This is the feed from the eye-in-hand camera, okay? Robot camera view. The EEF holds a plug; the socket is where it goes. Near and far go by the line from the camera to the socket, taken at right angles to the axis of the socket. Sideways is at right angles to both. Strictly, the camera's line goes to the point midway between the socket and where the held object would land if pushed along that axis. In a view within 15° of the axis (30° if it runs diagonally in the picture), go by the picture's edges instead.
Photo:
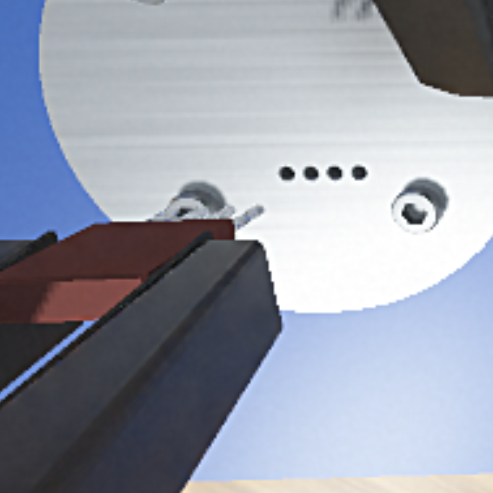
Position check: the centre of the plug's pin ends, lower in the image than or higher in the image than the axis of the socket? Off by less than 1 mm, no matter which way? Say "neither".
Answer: higher
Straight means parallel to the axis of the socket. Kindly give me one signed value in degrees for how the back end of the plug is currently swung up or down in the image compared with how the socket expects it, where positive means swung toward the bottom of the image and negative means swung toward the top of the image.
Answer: -3°
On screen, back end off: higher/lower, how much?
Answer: Higher, 3°
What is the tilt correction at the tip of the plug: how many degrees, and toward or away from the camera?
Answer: 6° toward the camera
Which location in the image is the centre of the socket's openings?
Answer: [322, 173]
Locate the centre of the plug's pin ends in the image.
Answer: [215, 210]
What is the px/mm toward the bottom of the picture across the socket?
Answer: 9.6
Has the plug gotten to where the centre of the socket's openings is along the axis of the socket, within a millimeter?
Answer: no
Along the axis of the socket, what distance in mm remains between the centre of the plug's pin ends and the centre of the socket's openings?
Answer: 17.2 mm
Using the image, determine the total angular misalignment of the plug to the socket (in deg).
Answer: 6°
